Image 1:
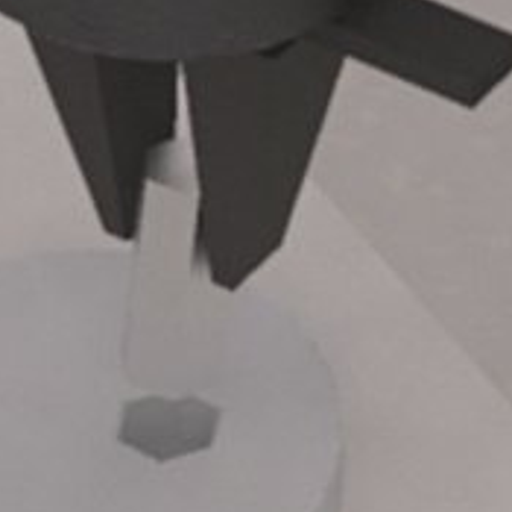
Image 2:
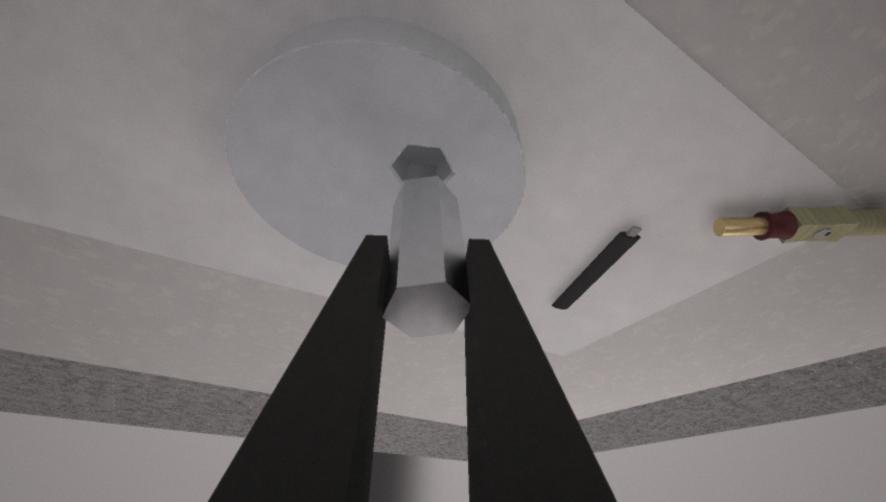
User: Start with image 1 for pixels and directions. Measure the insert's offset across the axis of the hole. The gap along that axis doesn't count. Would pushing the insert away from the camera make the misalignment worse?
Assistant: No

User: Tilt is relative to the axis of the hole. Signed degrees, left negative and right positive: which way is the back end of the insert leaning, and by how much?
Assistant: +10°

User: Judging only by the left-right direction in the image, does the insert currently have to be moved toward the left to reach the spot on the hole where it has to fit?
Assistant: Yes

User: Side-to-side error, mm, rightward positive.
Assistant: 1 mm

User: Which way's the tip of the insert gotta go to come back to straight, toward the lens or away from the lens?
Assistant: Away

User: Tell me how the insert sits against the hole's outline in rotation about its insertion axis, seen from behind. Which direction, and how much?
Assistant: Counterclockwise, 13 degrees

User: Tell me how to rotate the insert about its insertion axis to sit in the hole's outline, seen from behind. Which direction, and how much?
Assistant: Clockwise, 13 degrees

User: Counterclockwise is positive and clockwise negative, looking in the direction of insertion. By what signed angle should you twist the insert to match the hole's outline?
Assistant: -13°
